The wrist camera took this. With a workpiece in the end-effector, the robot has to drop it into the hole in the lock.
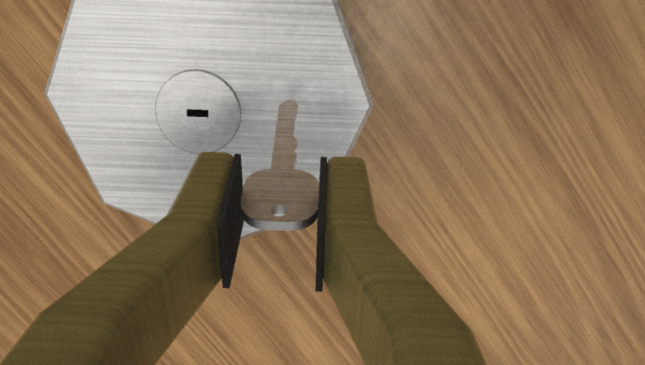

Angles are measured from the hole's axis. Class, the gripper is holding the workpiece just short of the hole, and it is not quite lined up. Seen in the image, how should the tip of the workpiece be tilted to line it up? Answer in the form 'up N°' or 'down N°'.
down 21.9°

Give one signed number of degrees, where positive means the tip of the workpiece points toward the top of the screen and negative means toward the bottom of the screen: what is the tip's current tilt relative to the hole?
21.9

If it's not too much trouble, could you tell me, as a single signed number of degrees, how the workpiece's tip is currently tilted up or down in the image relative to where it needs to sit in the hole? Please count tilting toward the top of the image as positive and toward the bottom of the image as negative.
+21.9°

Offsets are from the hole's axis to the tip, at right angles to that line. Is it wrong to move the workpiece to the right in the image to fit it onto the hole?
Yes

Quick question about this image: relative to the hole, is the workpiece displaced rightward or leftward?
It's displaced rightward.

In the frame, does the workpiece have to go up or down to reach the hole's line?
It has to go down in the frame.

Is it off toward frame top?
Yes
